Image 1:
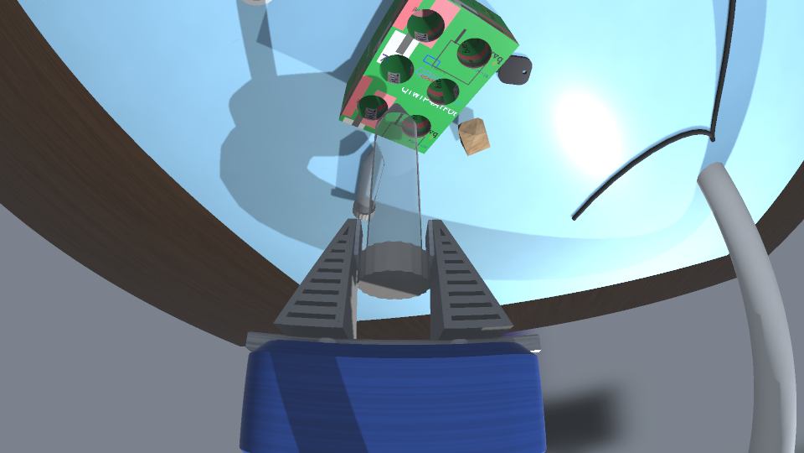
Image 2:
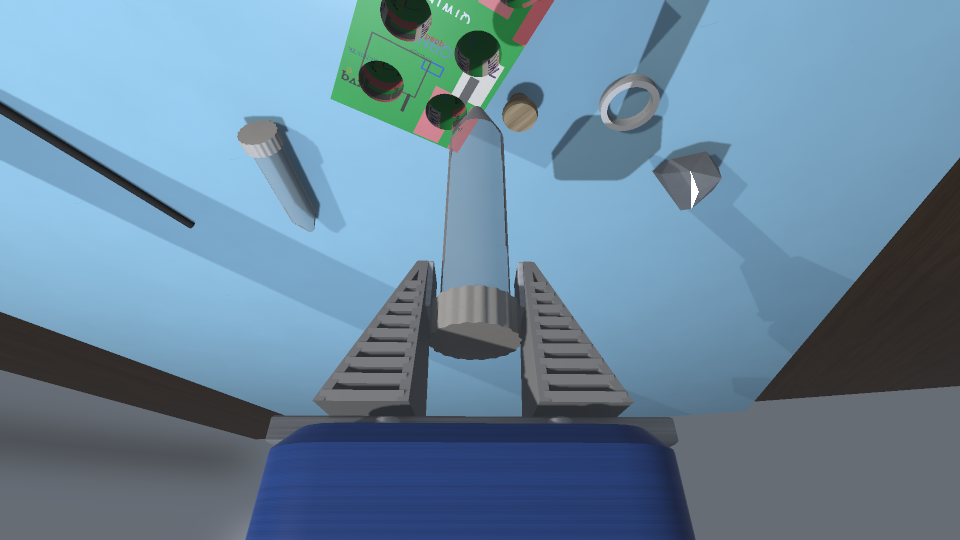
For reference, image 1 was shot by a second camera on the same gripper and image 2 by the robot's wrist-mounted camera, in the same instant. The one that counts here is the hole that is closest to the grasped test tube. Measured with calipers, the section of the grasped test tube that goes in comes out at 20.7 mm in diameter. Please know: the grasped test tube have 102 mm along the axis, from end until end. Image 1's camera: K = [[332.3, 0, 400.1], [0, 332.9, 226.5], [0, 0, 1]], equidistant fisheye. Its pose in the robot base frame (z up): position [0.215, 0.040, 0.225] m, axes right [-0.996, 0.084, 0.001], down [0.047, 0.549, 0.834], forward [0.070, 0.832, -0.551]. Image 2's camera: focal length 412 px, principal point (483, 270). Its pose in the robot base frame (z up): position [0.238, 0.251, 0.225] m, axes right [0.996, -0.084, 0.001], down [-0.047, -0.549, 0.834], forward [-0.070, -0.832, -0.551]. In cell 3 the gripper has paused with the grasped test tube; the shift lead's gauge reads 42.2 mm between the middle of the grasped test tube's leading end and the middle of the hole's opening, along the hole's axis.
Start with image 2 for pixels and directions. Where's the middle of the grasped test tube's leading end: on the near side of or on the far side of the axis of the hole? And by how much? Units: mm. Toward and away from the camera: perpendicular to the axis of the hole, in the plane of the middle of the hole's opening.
0 mm
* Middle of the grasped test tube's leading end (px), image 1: (396, 107)
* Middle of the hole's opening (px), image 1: (396, 69)
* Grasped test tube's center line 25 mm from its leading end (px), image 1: (395, 136)
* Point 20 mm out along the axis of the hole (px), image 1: (396, 85)
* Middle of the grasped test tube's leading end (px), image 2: (477, 111)
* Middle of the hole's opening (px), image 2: (478, 54)
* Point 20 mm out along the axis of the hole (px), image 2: (477, 79)
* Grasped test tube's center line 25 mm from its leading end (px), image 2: (476, 152)
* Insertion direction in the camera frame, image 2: [0.00, -0.83, 0.55]
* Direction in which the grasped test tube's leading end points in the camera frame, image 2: [0.00, -0.84, 0.55]
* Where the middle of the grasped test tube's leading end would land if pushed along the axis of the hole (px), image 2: (477, 55)
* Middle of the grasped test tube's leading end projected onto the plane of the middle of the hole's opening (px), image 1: (396, 69)
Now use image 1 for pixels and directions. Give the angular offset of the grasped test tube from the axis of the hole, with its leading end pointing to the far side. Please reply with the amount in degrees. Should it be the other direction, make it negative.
0
